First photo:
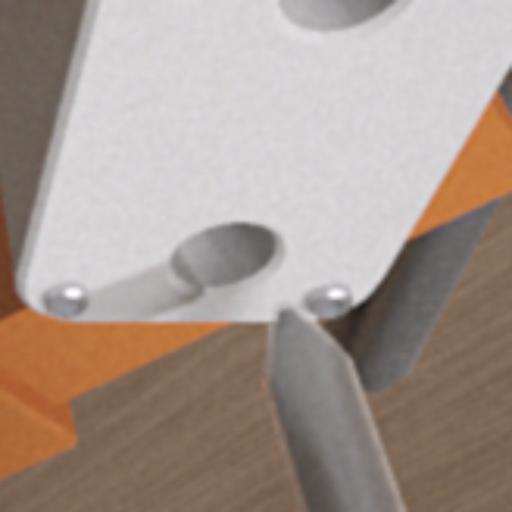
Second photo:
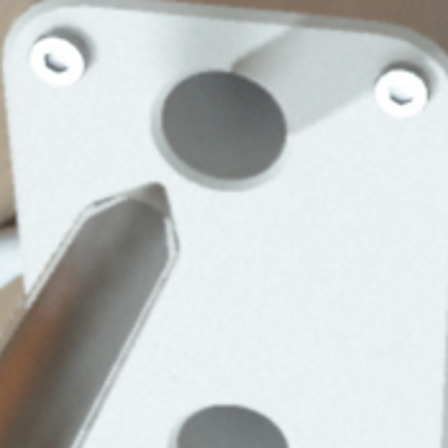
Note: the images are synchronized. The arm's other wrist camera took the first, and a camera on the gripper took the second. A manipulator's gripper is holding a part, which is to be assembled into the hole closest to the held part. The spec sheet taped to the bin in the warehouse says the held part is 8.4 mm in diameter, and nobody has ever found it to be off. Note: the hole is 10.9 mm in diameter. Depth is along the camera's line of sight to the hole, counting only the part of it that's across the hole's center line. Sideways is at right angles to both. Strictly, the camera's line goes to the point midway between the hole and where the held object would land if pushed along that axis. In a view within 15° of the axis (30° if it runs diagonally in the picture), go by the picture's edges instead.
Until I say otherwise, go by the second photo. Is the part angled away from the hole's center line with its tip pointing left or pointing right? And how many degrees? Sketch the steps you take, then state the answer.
Tip at (155, 192)
20 mm back along its center line: (70, 339)
If it were straight, that would be at (70, 339)
The difference has a component of 0.0 px left
At about 14.61 px/mm, that's 0.0 / 14.61 = 0.0 mm
Its rear end leans asin(0.0 / 20) = 0° that way
So: 0°
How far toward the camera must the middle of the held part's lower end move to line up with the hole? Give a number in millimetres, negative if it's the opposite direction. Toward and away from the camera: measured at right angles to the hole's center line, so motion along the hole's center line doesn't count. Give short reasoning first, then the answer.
The second photo: tip at (155, 192), hole at (222, 130)
The first photo: tip at (284, 306), hole at (225, 260)
Let g be the gap along the axis, d the offset away from the second photo's camera, and s the offset to the right in the second photo
s ≈ -2.3 mm
In the second photo it looks 6.9 mm out along the axis: 0.54 g + 0.84 d + 0.01 s = 6.9
In the first photo it looks 5.7 mm out along the axis: 0.81 g - 0.36 d - 0.45 s = 5.7
Solving: g = 7.3 mm, d = 3.5 mm
So: 3.5
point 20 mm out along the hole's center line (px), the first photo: (276, 432)
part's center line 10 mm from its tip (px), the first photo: (313, 394)
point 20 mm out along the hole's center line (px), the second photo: (152, 260)
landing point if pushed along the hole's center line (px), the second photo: (180, 148)
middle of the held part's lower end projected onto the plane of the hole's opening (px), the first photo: (265, 248)
